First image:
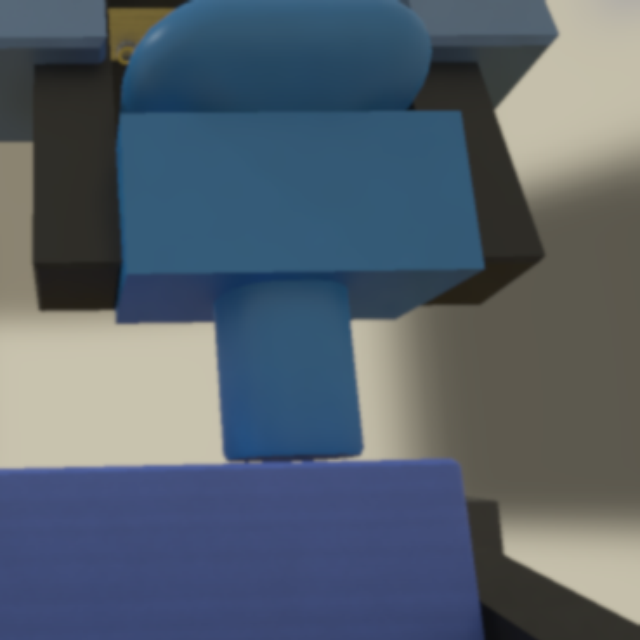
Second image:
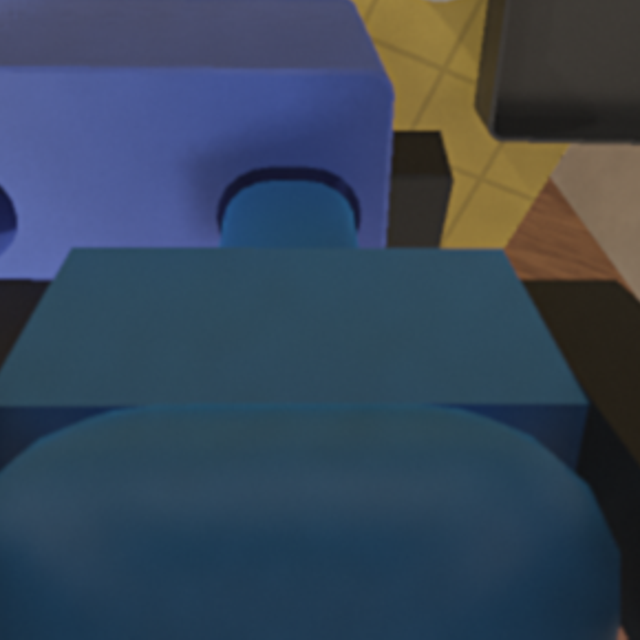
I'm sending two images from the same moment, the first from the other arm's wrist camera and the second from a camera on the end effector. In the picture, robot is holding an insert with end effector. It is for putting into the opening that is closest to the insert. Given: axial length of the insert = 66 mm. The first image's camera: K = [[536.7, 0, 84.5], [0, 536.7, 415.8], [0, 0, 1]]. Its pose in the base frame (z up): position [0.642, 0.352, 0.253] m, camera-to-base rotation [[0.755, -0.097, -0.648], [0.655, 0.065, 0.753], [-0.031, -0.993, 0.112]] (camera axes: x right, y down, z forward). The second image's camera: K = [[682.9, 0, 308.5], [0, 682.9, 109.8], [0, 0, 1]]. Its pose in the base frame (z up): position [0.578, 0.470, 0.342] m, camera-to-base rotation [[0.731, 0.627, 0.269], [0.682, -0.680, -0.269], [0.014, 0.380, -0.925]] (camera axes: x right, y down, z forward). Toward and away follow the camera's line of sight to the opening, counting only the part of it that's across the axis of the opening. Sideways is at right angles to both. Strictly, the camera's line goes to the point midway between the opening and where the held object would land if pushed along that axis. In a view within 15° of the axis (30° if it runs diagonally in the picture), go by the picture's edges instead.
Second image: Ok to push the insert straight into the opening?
Yes. It's lined up and straight, so slide it straight in.

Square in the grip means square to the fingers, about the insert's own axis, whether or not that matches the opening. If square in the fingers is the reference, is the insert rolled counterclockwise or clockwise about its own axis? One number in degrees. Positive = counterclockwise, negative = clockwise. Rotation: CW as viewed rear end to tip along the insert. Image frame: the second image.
0

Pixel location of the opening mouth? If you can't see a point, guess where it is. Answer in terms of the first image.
(292, 468)

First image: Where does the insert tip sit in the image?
(291, 458)

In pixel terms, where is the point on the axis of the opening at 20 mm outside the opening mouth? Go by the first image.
(281, 333)

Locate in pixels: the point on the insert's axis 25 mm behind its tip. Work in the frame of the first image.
(277, 292)

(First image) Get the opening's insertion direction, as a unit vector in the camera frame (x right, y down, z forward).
[0.02, 0.99, -0.16]

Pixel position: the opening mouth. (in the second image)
(289, 217)

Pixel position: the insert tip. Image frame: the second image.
(289, 222)

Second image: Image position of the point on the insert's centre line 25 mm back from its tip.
(288, 329)

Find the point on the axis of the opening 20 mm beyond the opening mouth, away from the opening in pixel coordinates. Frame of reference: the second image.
(288, 296)

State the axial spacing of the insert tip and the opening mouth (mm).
1

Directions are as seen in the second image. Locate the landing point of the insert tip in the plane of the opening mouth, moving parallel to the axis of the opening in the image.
(289, 217)

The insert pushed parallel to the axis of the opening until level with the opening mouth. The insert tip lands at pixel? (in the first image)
(292, 468)
